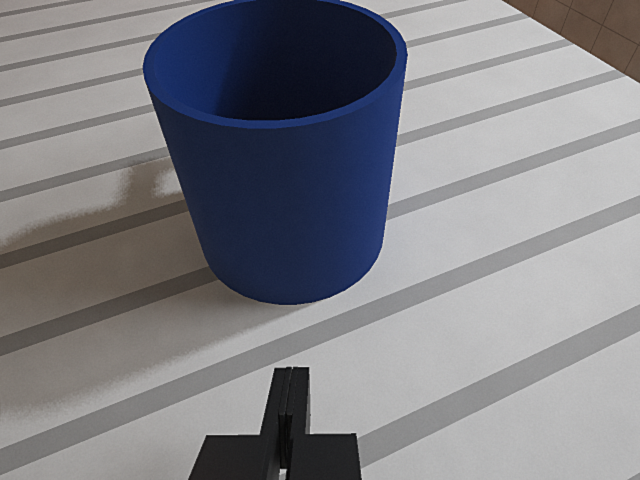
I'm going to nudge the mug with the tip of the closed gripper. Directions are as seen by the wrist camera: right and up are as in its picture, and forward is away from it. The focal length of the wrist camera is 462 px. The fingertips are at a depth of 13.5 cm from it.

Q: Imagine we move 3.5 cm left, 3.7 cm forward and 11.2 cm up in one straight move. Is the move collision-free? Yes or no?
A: No

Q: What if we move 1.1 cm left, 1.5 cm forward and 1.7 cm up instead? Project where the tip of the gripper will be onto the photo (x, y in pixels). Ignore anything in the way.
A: [262, 321]

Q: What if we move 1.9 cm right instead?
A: [357, 390]

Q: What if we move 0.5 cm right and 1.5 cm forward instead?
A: [312, 375]

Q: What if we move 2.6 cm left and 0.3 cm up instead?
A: [205, 379]

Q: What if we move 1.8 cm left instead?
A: [229, 390]

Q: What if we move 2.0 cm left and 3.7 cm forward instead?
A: [245, 358]

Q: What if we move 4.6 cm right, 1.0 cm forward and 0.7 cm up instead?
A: [443, 357]
